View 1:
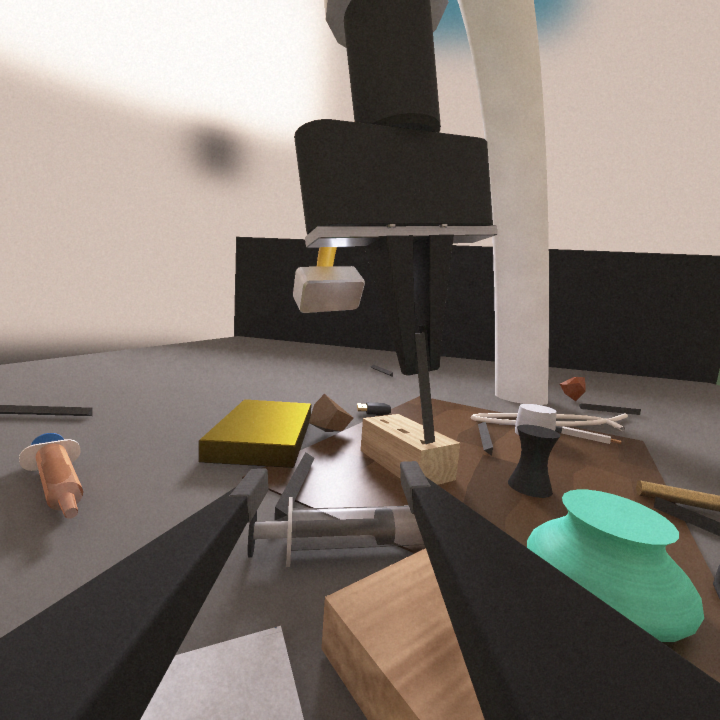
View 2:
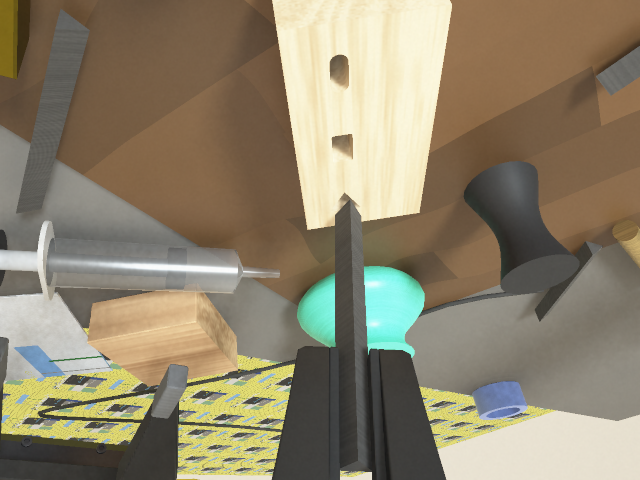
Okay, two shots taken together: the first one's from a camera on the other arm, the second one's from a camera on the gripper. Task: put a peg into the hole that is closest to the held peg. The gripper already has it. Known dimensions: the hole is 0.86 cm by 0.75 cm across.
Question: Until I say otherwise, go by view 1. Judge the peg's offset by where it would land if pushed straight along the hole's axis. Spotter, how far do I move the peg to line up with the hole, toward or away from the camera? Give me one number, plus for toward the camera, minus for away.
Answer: -0.9 mm

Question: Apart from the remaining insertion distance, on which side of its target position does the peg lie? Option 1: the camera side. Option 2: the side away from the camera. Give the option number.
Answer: 1

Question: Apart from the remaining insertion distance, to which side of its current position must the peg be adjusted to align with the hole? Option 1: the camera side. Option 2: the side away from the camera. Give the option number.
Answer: 2

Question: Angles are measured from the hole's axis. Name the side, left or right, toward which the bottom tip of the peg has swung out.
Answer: right

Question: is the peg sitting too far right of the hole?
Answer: yes

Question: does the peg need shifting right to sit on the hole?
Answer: no

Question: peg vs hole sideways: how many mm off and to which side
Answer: 2.1 mm, right

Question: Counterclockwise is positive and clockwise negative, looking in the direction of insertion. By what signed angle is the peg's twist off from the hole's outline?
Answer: -7°
